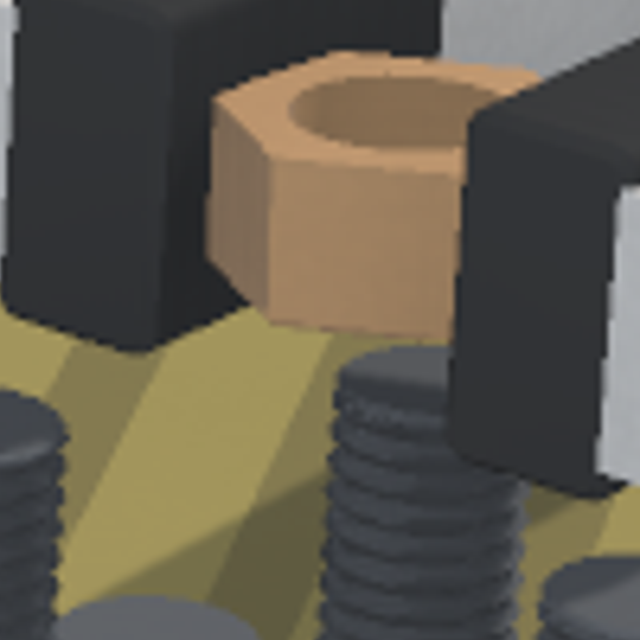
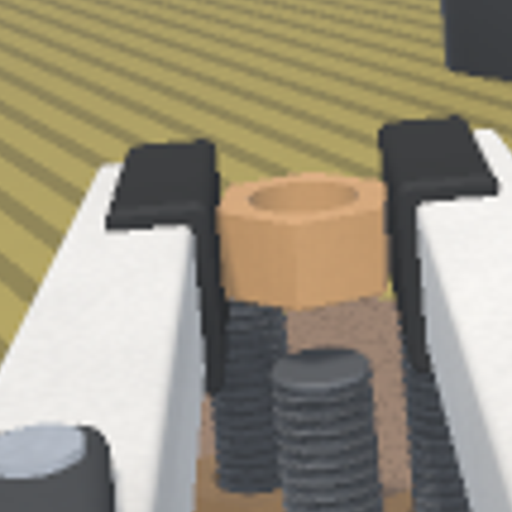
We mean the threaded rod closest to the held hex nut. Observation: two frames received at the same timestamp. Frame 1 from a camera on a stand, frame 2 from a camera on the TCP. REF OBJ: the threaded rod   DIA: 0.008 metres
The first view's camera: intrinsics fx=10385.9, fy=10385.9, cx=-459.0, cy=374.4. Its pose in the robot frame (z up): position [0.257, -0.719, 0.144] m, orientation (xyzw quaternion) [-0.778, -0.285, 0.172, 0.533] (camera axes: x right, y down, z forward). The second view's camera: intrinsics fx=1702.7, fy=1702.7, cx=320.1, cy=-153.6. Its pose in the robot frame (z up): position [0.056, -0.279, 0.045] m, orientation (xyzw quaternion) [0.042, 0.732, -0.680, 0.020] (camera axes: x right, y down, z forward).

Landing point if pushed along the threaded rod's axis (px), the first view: (387, 411)
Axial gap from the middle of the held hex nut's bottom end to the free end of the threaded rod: 5.3 mm
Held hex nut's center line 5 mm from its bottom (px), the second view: (304, 219)
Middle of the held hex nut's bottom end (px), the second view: (307, 281)
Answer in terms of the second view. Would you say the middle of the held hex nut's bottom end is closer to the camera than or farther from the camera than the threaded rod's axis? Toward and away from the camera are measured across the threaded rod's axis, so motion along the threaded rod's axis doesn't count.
Farther
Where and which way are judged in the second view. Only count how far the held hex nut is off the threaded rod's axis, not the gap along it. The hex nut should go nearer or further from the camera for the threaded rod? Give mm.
Nearer, 3.9 mm.
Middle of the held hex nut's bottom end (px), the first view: (397, 282)
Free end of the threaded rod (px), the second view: (320, 364)
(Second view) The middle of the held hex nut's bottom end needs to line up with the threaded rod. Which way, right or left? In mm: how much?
0.5 mm right
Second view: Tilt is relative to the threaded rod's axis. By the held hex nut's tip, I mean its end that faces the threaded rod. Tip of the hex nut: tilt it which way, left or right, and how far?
2° to the right
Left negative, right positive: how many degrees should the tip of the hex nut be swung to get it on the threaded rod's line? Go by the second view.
2°
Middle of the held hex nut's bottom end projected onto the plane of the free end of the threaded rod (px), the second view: (313, 346)
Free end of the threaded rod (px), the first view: (435, 380)
